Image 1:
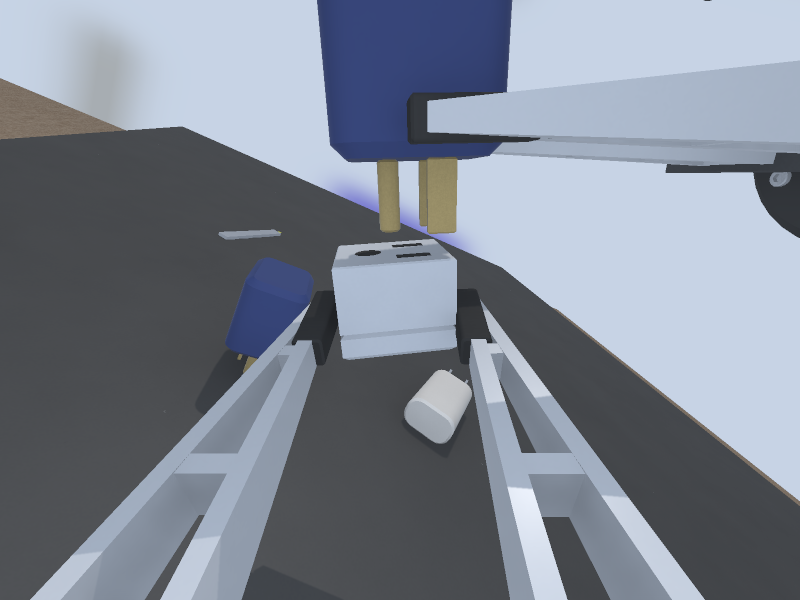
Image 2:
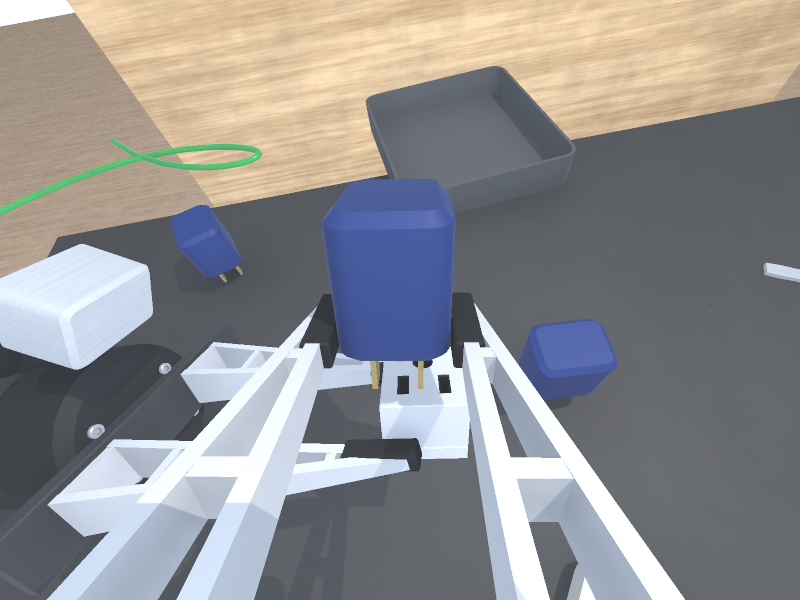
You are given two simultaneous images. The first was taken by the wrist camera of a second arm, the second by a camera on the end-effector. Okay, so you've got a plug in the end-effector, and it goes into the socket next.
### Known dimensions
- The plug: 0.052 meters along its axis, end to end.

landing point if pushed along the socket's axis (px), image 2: (400, 385)
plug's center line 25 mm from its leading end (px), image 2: (396, 297)
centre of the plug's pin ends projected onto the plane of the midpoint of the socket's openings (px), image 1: (416, 255)
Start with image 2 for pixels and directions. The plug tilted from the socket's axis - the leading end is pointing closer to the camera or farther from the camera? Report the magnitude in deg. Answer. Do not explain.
1° farther
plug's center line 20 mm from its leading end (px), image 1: (413, 137)
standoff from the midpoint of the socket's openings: 6.2 mm
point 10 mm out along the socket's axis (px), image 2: (422, 347)
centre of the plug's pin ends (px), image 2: (399, 370)
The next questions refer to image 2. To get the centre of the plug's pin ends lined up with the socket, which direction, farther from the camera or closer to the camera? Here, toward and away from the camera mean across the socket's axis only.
farther
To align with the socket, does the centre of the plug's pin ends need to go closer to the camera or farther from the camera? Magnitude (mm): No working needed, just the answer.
5.5 mm farther
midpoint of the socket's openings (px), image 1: (390, 251)
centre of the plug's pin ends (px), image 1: (415, 230)
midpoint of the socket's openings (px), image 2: (423, 373)
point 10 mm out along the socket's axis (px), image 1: (387, 212)
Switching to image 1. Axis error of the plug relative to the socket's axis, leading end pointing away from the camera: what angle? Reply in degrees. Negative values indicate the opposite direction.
-1
